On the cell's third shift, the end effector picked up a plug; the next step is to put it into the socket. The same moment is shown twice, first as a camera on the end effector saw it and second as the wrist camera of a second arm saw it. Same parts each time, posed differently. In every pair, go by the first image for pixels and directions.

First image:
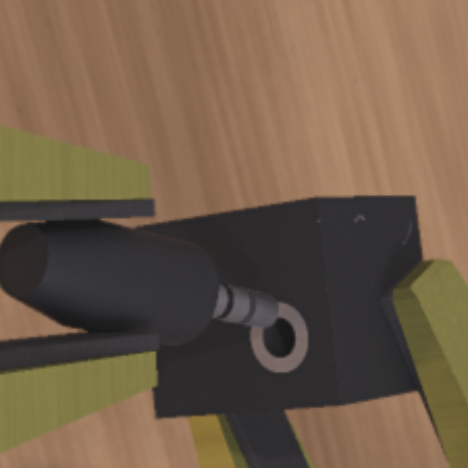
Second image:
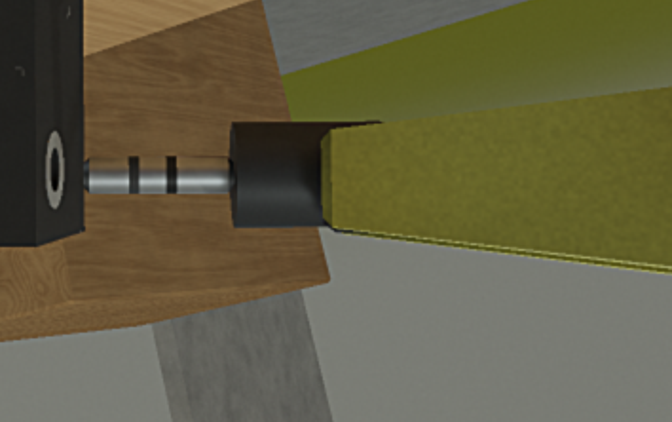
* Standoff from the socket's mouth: 2.2 mm

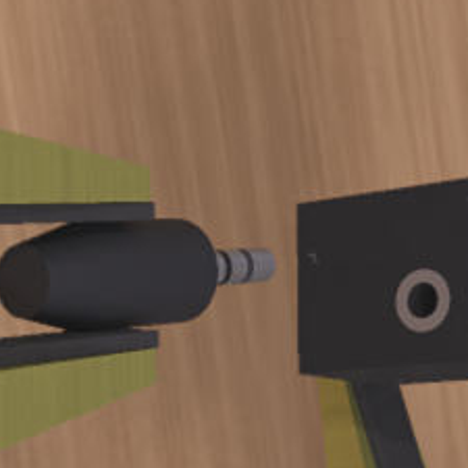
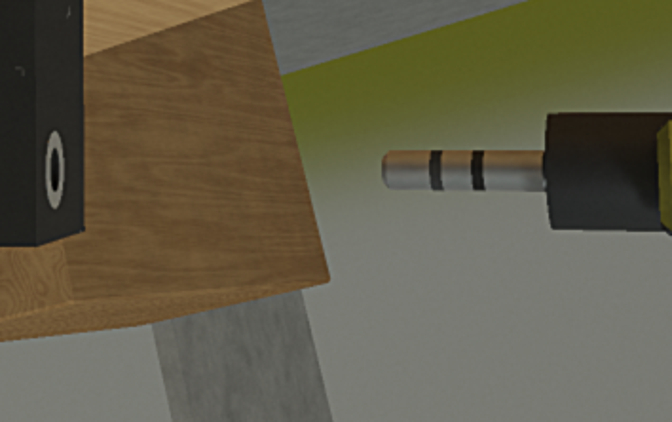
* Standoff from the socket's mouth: 29.9 mm

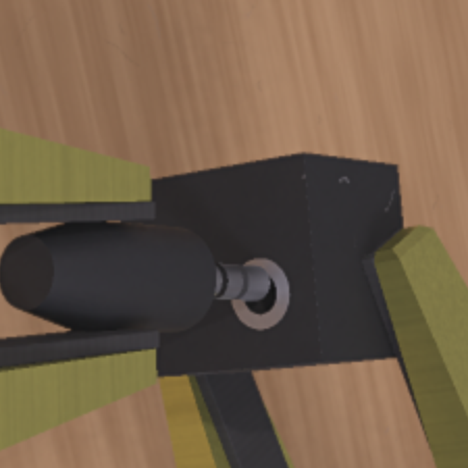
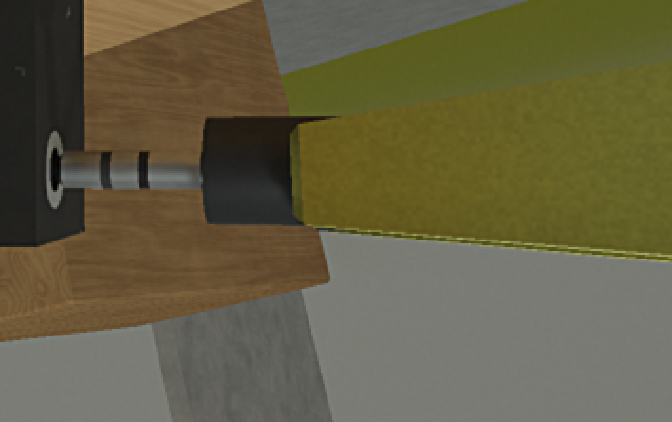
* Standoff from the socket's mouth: 0.2 mm

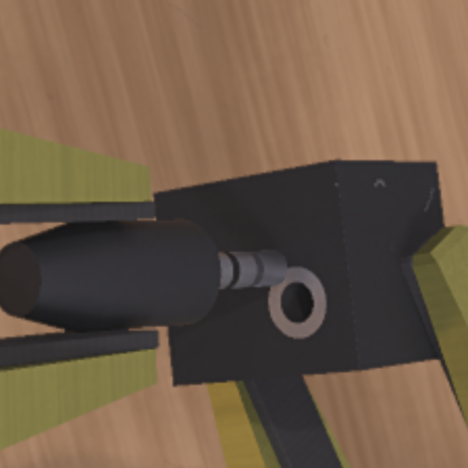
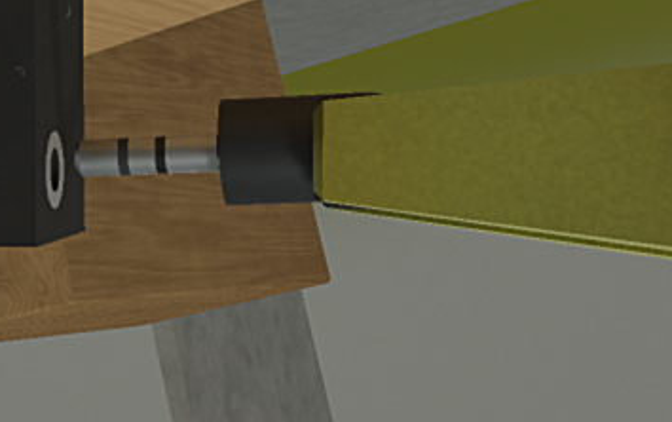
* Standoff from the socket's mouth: 1.4 mm

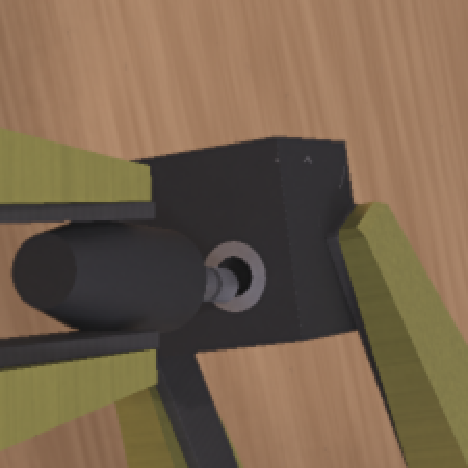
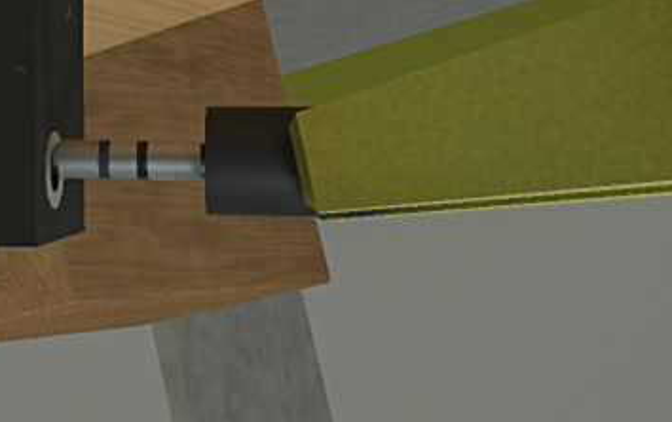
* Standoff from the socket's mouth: 0.3 mm

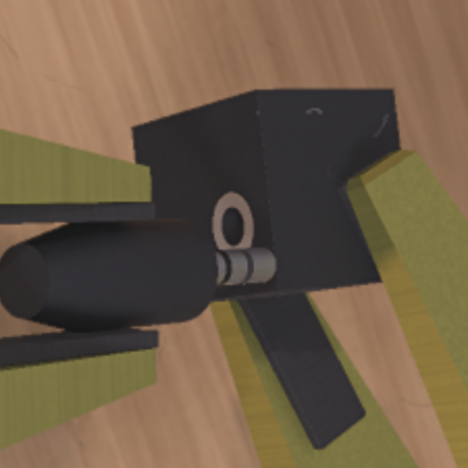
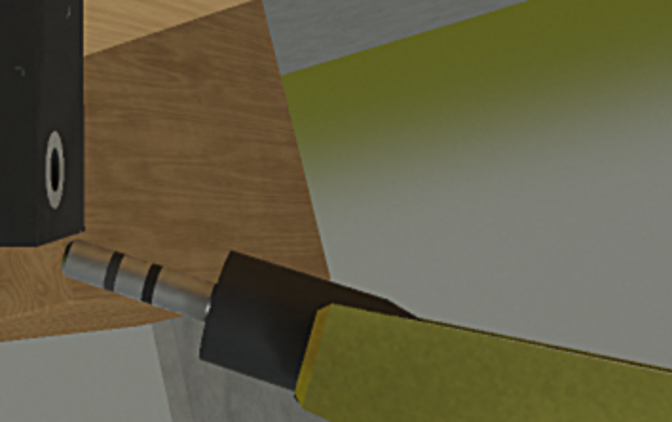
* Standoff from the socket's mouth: 2.0 mm
